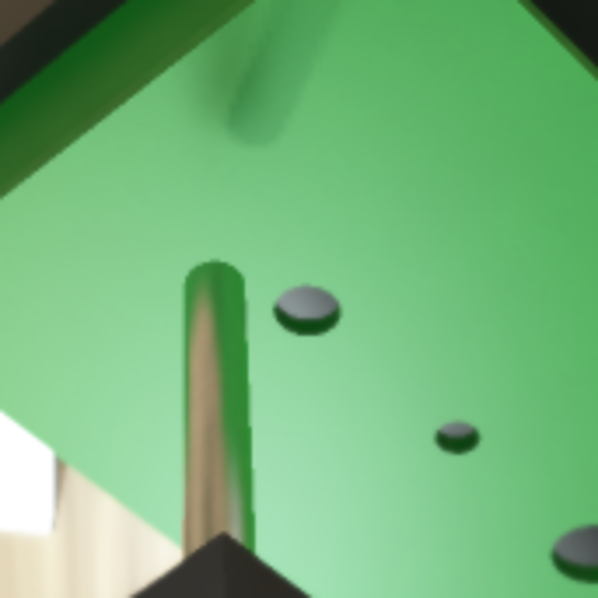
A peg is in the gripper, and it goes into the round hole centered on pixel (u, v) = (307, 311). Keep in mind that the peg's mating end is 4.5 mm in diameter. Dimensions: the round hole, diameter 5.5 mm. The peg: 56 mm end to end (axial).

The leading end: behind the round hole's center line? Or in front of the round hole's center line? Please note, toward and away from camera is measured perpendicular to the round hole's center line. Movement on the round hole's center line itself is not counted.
In front

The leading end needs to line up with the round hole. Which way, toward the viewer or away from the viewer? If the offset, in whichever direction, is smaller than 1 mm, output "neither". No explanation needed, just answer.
Away

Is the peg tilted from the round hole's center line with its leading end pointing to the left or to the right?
Left

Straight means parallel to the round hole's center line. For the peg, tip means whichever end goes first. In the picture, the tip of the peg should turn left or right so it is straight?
right

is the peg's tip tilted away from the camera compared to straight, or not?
yes
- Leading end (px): [214, 283]
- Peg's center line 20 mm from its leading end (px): [217, 473]
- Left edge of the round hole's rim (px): [273, 308]
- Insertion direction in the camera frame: [0.09, -0.55, 0.83]
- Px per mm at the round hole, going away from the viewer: 9.2
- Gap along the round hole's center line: 8.7 mm
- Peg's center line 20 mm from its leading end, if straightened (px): [194, 486]
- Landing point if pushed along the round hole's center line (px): [221, 210]
